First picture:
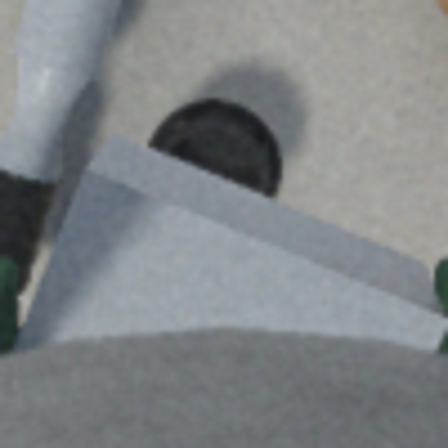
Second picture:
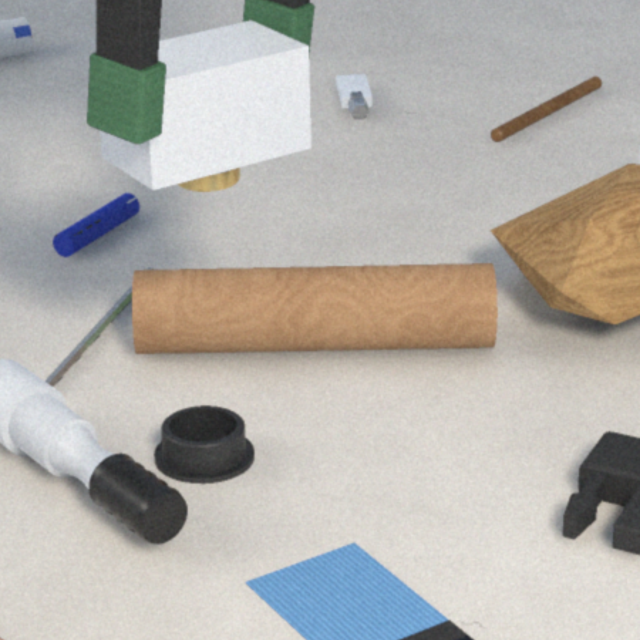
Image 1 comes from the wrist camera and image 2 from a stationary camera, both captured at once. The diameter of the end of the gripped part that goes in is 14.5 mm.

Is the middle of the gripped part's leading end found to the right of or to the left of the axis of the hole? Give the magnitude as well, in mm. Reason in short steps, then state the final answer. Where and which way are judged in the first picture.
Tip at (233, 273), hole at (211, 177)
Gap along the axis ≈ 59.7 mm
Pushed straight in, it lands at (237, 181)
Its miss has a component of 25.9 px to the right
Scale that way ≈ 6.08 px/mm
Offset = 25.9 / 6.08 = 4.3 mm
Answer: 4.3 mm right

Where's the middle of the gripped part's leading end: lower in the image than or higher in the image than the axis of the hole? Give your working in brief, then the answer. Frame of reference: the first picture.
Tip at (233, 273), hole at (211, 177)
Gap along the axis ≈ 59.7 mm
Pushed straight in, it lands at (237, 181)
Its miss has a component of 4.9 px toward the bottom of the picture
Scale that way ≈ 5.97 px/mm
Offset = 4.9 / 5.97 = 0.8 mm
Answer: Lower

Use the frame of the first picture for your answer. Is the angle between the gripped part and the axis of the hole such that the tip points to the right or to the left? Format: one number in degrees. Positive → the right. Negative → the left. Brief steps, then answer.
Tip at (233, 273)
20 mm back along its center line: (227, 320)
If it were straight, that would be at (231, 320)
The difference has a component of 3.9 px to the left
At about 9.32 px/mm, that's 3.9 / 9.32 = 0.4 mm
Its back end leans asin(0.4 / 20) = 1° that way, so its tip points to the right
Answer: +1
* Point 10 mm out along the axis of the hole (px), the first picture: (209, 188)
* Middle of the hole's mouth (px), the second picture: (203, 424)
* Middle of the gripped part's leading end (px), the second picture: (207, 179)
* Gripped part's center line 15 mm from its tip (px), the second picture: (204, 115)
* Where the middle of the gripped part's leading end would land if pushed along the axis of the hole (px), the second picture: (216, 418)
